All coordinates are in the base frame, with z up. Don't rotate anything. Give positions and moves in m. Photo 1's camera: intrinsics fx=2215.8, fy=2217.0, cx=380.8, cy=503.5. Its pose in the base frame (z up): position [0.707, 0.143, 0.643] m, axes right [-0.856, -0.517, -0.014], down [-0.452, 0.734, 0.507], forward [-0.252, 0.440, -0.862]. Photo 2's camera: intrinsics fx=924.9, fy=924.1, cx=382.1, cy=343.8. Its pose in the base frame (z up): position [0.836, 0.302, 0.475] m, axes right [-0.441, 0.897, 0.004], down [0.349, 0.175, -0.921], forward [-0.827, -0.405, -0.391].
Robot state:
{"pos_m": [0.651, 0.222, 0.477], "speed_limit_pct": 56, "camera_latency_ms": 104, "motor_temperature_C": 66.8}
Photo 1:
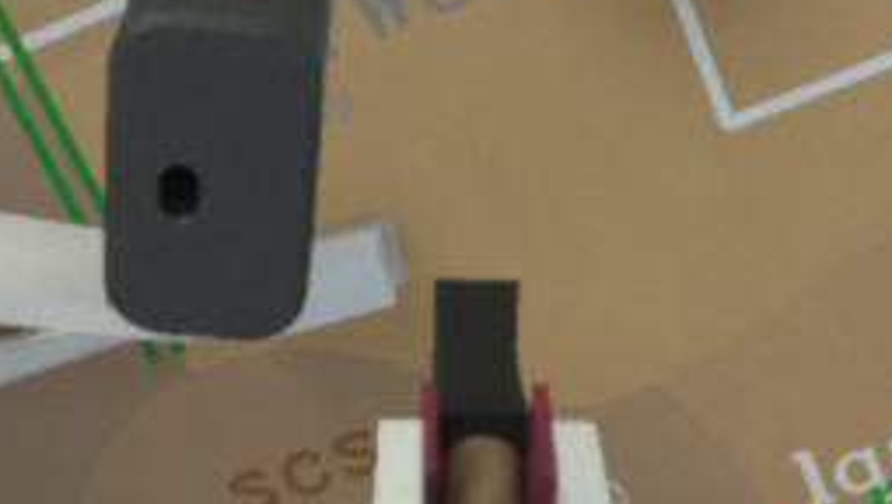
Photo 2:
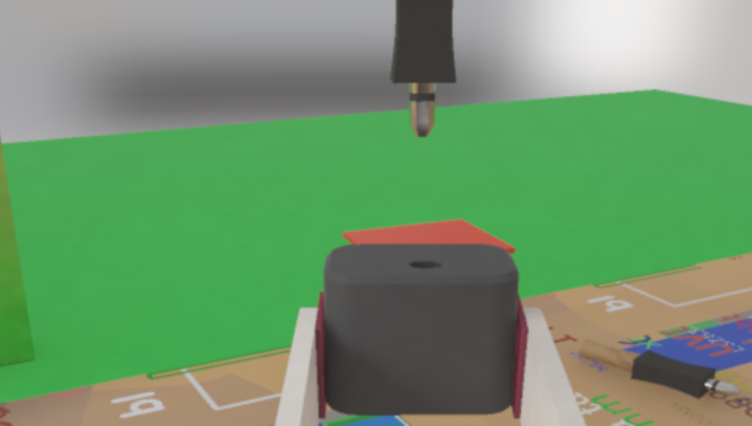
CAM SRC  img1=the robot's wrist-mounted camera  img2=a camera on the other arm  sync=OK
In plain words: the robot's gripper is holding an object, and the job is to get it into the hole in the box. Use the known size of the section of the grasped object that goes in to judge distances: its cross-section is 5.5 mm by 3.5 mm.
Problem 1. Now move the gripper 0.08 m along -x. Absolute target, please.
[0.571, 0.222, 0.477]
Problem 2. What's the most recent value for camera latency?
104 ms
